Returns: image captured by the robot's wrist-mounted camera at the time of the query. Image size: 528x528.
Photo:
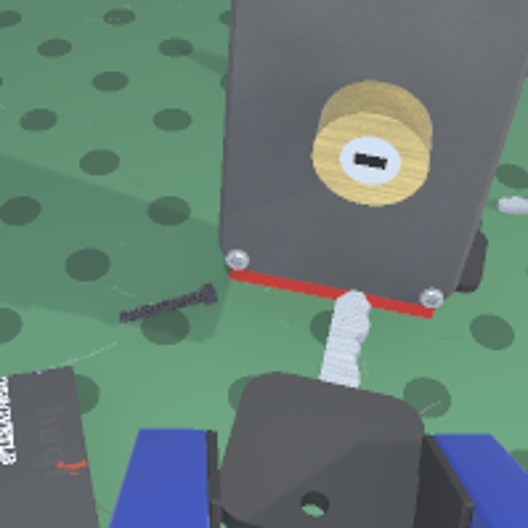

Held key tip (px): (355, 296)
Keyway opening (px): (370, 160)
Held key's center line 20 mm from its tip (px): (339, 383)
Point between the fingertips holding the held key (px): (317, 484)
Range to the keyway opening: 18.5 cm
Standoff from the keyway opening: 38 mm
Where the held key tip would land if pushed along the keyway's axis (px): (379, 158)
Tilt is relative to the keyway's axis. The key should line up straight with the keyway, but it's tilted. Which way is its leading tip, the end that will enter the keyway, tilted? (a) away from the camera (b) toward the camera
a
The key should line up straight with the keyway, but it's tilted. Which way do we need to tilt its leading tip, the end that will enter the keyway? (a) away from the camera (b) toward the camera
b
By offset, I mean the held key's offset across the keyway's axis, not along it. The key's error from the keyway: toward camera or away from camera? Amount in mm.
Toward camera, 1 mm.
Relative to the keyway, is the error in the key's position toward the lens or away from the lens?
Toward the lens
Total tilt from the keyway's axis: 4°
